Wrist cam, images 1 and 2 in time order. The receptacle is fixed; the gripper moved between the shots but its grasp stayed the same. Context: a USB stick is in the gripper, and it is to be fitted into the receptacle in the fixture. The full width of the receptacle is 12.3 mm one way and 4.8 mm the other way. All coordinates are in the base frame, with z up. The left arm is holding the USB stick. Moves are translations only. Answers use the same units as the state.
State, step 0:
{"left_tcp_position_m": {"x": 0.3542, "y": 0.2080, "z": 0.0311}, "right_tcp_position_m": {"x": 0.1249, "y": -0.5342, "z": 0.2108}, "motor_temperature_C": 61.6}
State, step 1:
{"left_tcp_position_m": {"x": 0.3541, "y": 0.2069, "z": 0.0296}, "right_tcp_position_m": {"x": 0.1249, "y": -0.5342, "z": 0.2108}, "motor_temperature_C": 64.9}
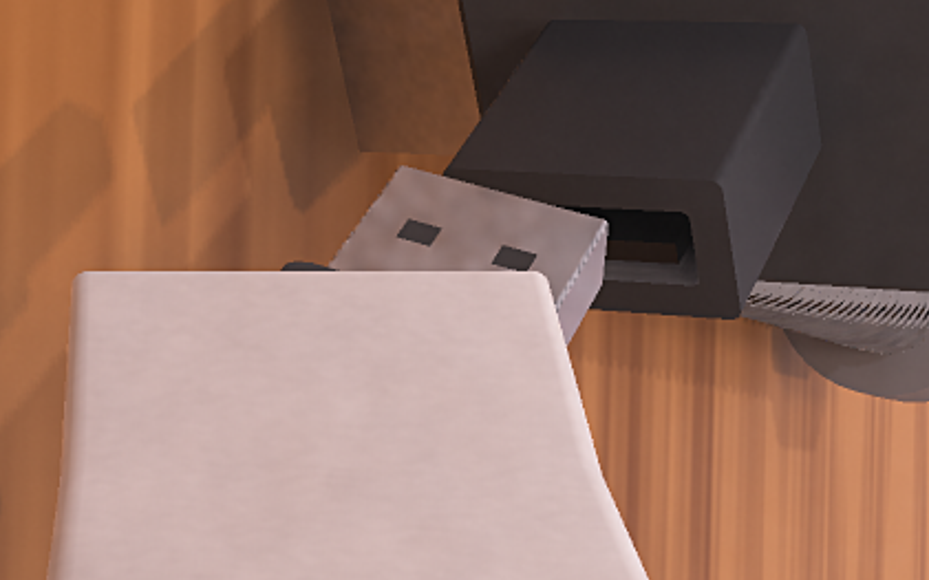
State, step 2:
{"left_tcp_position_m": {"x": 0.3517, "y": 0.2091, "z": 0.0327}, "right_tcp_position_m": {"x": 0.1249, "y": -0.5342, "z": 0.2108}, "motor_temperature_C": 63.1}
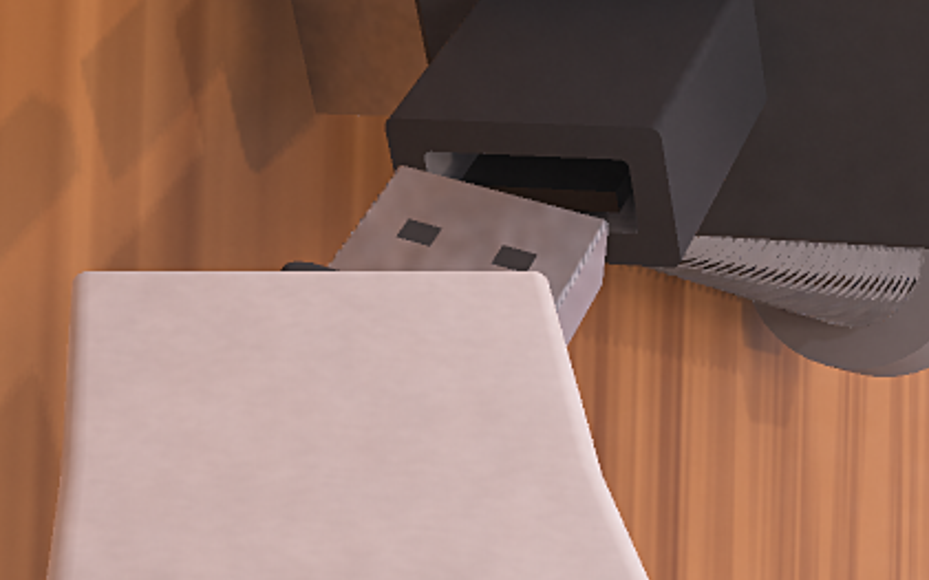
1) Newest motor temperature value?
63.1 C
